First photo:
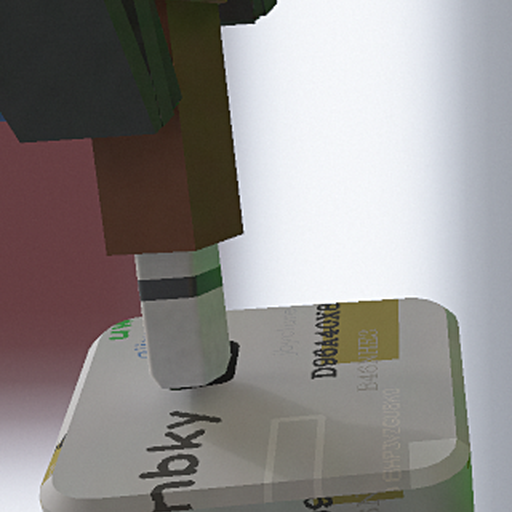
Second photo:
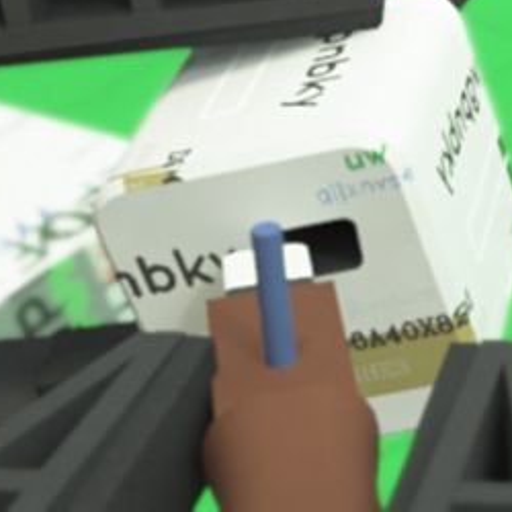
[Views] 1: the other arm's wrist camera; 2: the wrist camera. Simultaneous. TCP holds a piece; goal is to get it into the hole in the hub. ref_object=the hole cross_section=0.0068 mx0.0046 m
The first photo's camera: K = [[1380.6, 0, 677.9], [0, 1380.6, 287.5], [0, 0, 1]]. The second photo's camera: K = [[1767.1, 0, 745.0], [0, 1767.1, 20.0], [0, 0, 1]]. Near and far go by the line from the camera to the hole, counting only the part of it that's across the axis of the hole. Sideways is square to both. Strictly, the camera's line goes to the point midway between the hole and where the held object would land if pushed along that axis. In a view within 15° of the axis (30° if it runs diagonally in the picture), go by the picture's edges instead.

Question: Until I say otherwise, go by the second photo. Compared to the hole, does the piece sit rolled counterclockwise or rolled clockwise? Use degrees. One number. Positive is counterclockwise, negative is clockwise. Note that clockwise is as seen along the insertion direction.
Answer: -14

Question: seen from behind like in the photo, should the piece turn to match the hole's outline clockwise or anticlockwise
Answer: anticlockwise

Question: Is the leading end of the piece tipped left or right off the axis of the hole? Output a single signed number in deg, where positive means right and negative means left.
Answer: -14

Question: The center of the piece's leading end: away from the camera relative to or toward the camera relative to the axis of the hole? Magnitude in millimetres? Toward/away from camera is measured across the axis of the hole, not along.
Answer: Away, 2.4 mm

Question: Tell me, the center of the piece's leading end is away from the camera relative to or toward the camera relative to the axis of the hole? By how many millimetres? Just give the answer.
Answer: Away, 2.4 mm

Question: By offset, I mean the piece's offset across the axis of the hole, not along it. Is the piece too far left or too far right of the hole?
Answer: left

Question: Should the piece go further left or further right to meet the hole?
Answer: right

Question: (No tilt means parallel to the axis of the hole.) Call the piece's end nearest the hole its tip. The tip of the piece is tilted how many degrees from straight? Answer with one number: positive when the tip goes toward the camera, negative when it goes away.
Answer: -13°

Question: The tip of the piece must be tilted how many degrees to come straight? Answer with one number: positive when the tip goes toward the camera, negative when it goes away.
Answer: +13°
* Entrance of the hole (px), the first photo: [204, 363]
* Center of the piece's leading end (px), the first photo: [194, 379]
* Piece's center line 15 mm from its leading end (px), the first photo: [168, 161]
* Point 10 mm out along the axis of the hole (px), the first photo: [183, 238]
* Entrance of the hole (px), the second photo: [318, 249]
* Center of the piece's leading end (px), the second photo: [265, 266]
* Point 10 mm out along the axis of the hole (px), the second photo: [285, 329]
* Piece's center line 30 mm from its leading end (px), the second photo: [299, 495]
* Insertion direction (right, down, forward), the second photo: [0.01, -0.43, 0.90]
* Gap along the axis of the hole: 1.0 mm
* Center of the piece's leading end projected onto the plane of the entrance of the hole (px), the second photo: [269, 258]
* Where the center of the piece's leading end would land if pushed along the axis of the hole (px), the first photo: [196, 392]
